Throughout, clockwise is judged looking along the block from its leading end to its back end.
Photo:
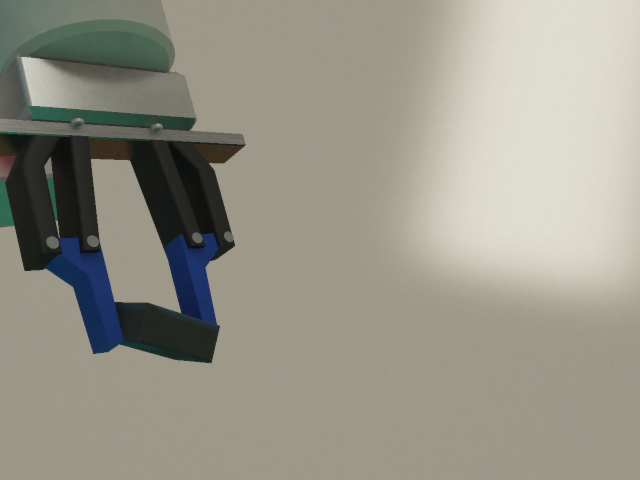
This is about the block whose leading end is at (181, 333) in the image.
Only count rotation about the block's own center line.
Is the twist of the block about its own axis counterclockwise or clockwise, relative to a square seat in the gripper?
Clockwise
